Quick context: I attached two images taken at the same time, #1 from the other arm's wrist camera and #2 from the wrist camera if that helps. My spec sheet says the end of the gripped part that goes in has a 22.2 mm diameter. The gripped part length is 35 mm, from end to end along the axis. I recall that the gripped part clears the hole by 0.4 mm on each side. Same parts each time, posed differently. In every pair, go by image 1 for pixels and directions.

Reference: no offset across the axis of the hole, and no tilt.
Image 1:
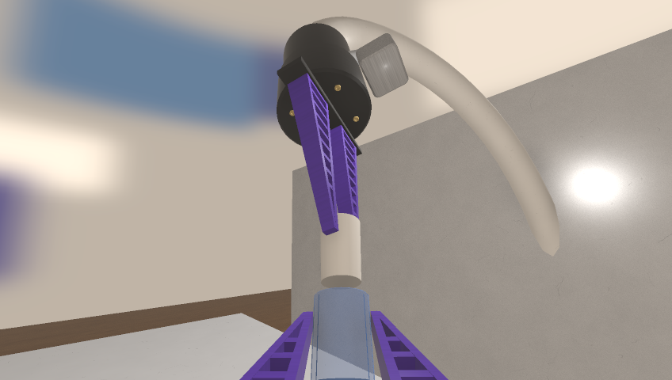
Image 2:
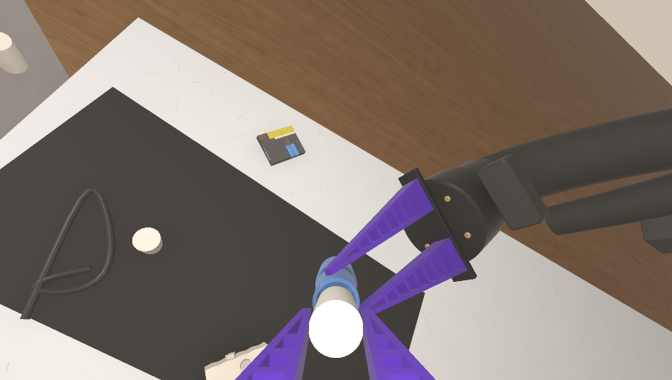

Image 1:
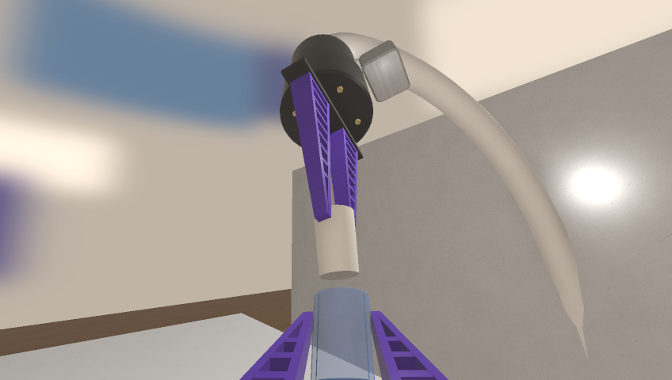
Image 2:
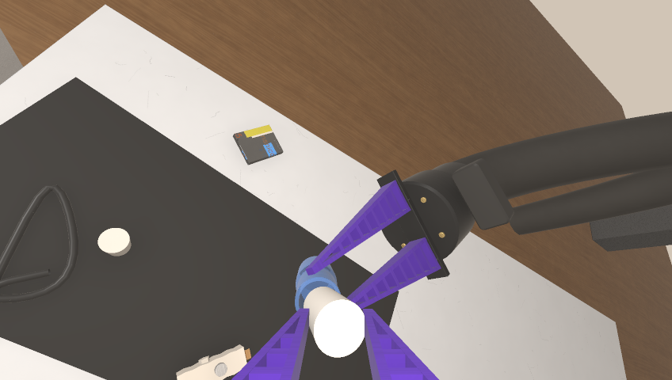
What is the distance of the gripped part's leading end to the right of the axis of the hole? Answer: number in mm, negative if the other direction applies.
-1

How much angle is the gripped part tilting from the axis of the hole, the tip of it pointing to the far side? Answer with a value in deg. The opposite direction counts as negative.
+9

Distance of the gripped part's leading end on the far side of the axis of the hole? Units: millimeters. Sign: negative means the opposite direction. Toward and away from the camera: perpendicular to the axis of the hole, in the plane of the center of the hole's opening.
-2

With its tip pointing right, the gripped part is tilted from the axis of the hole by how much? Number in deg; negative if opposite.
+5
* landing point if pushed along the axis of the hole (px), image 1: [339, 295]
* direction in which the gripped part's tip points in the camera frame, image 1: [0.09, 0.87, -0.48]

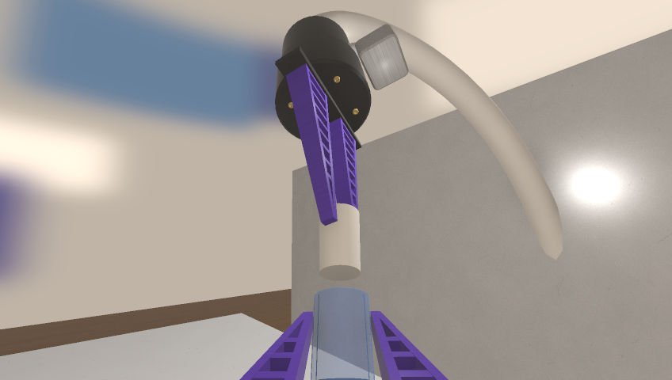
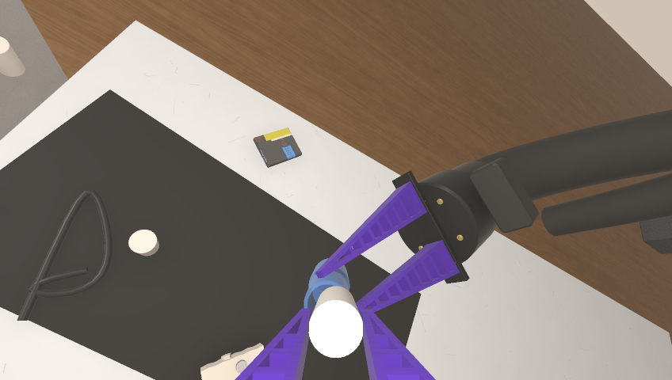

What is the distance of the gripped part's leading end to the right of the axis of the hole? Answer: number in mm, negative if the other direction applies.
-1

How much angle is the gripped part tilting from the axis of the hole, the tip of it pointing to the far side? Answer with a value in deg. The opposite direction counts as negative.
0

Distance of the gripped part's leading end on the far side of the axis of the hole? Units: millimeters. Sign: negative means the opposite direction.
-6

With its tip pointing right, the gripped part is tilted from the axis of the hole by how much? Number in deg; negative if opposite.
0
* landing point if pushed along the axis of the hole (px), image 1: [340, 292]
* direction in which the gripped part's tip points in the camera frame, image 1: [0.00, 0.79, -0.62]
